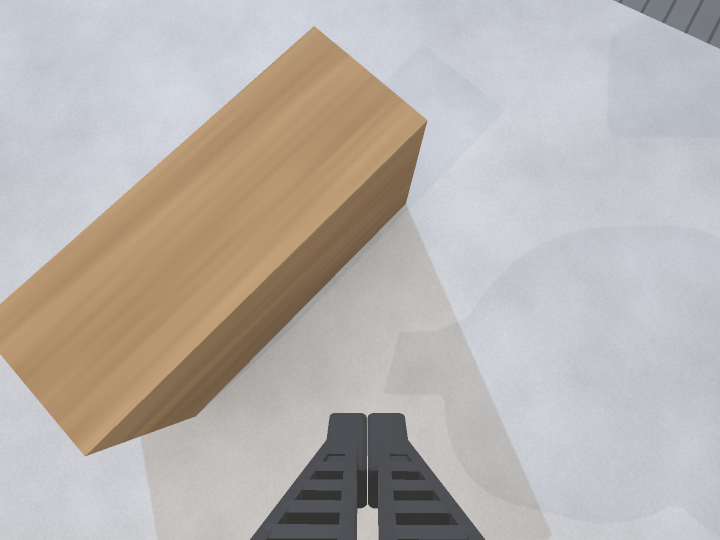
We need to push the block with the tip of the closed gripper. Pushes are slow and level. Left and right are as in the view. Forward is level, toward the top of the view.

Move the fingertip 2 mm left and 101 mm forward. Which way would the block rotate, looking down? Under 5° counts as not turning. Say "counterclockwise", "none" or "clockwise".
counterclockwise

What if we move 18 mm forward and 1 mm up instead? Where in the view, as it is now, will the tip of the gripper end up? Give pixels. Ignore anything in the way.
(366, 357)
